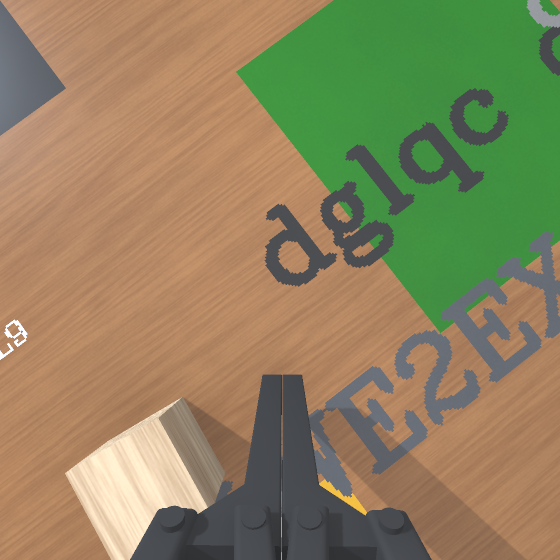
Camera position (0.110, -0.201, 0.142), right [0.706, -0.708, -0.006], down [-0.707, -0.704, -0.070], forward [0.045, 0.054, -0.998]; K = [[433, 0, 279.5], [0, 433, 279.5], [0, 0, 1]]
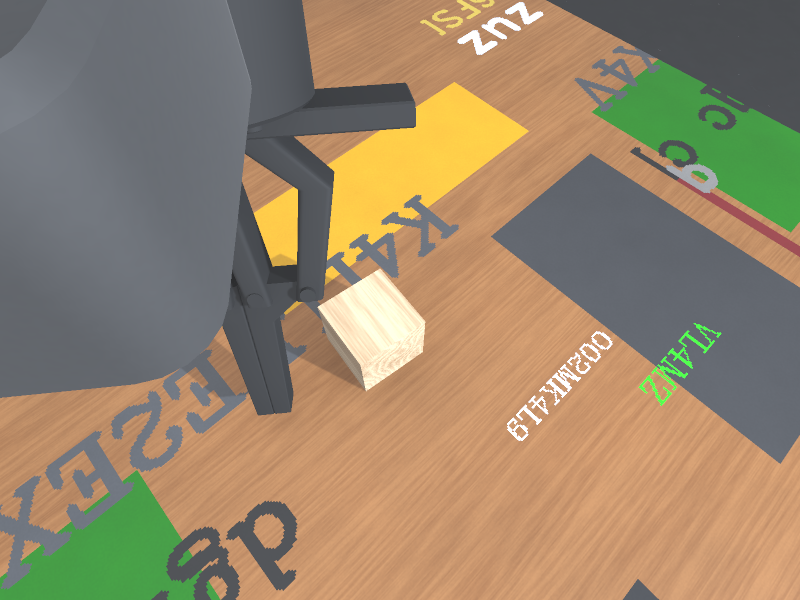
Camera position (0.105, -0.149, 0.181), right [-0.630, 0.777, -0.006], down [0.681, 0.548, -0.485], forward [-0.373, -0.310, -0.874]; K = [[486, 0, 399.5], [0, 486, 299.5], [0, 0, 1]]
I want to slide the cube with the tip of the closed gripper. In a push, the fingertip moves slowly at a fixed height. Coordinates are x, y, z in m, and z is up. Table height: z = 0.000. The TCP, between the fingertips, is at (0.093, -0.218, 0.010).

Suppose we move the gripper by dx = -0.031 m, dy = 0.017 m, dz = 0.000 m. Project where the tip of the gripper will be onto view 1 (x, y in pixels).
(168, 421)

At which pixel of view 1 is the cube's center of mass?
(153, 472)

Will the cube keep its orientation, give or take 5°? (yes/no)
no

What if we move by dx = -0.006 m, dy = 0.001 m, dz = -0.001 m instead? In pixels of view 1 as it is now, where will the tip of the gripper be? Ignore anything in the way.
(264, 398)

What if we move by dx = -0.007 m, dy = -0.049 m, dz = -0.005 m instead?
(380, 515)

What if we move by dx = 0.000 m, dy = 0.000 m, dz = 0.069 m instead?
(281, 474)
